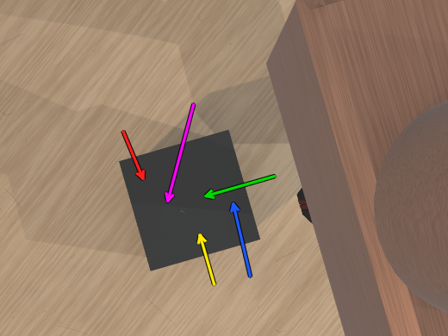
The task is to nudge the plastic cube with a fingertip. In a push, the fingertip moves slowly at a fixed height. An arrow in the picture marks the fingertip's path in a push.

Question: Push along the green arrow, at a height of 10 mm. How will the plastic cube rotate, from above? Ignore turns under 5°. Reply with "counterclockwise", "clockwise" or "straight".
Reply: straight
